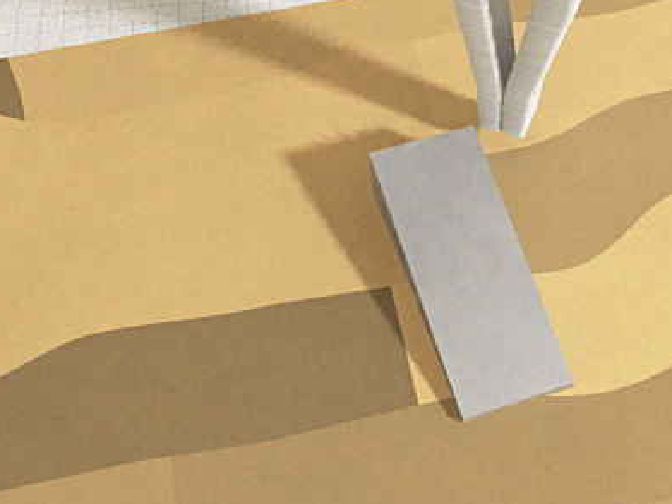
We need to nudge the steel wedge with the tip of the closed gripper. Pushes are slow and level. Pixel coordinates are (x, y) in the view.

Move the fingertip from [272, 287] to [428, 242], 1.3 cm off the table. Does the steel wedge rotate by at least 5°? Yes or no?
No

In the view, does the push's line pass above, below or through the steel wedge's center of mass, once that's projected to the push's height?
Through it

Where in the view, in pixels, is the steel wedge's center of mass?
[455, 242]

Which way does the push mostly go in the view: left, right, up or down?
right
